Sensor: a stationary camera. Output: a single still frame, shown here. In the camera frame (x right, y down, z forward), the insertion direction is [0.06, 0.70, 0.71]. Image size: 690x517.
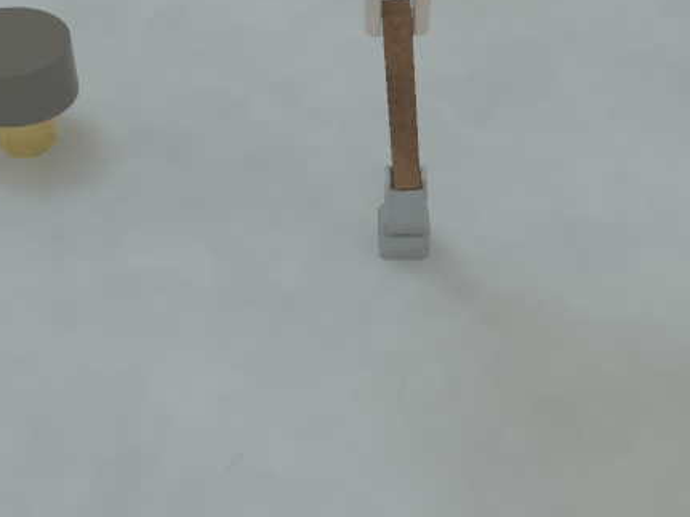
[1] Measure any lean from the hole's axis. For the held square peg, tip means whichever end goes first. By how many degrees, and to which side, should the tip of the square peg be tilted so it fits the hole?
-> 5° to the left
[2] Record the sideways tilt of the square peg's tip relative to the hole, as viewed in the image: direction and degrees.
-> Right, 5°
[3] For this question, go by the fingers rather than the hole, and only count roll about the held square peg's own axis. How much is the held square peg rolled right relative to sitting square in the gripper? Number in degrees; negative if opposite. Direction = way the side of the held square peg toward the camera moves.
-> 0
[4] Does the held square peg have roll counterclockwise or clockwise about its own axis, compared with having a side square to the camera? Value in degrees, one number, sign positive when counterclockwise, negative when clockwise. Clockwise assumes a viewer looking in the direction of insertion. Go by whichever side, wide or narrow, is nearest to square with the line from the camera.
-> 0
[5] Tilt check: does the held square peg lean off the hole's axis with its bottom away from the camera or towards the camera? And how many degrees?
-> Away, 1°
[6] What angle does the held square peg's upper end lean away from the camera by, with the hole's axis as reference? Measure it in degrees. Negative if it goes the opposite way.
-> -1
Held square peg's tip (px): [406, 179]
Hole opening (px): [406, 177]
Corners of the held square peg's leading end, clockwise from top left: [392, 171], [419, 169], [420, 187], [393, 189]
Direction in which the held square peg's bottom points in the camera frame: [0.14, 0.69, 0.71]
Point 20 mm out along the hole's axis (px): [408, 135]
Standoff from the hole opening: 1 mm
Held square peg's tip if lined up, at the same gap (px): [406, 175]
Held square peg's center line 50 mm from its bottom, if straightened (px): [412, 68]
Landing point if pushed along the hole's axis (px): [406, 181]
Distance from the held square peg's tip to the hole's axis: 2 mm
